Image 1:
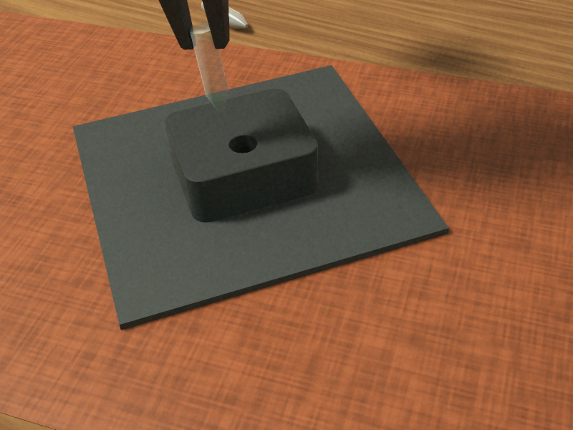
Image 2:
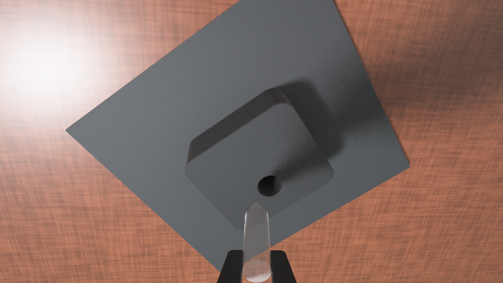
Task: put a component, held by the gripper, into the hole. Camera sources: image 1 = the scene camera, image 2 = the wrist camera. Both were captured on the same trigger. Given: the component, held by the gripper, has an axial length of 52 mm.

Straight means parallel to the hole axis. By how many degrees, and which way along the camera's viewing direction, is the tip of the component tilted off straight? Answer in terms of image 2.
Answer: 6° away from the camera
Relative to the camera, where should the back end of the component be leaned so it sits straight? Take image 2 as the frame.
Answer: Away from the camera
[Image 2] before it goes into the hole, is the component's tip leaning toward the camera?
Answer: no
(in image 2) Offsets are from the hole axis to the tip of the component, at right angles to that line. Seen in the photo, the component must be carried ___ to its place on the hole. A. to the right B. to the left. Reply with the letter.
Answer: A
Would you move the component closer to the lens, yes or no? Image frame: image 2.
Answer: No
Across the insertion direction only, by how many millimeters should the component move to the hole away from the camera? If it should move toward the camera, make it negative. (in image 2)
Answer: +4.5 mm
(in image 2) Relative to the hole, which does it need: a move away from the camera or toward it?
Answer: away
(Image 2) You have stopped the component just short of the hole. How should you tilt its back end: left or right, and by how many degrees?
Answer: Right, 6°
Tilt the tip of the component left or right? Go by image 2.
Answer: Left
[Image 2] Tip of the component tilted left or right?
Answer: Right
